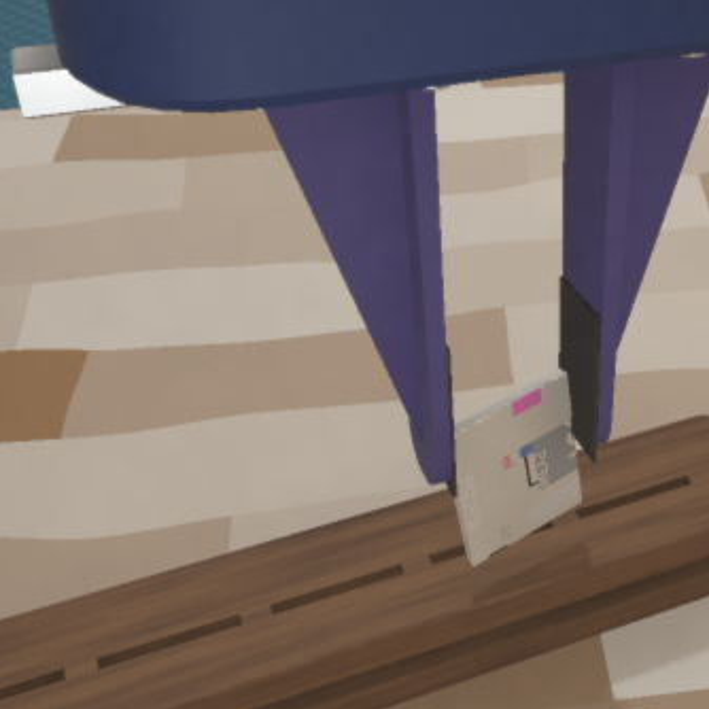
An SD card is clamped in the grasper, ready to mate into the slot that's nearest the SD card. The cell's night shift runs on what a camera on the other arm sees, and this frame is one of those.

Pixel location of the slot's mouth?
[492, 540]

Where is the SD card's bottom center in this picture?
[526, 530]

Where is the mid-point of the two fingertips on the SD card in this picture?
[510, 454]

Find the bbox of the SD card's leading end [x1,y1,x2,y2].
[467, 496, 582, 567]

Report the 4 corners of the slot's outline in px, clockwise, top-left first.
[428, 555], [549, 517], [554, 526], [432, 564]

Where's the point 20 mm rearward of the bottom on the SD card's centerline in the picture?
[513, 453]

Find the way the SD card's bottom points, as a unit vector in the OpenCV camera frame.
[0.08, 0.75, 0.66]

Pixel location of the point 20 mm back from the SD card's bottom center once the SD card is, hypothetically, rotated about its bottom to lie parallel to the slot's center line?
[524, 451]

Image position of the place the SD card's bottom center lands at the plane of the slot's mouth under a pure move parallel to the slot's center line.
[526, 555]

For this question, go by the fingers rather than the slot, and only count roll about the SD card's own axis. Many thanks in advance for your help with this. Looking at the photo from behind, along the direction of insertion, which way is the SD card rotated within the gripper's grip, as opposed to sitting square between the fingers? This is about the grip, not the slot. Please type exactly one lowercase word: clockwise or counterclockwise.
counterclockwise

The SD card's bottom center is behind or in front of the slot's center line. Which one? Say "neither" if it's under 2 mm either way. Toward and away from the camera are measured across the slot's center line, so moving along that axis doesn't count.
in front

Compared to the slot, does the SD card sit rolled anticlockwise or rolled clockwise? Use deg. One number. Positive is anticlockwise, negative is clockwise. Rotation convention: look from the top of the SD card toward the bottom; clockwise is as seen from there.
13

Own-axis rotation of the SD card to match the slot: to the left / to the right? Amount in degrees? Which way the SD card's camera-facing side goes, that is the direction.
13° left

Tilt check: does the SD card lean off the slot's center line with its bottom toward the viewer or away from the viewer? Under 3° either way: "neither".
neither

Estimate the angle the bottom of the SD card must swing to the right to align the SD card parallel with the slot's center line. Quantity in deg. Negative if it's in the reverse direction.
-5

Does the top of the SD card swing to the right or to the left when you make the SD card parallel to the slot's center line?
right

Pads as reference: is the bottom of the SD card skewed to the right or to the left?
right
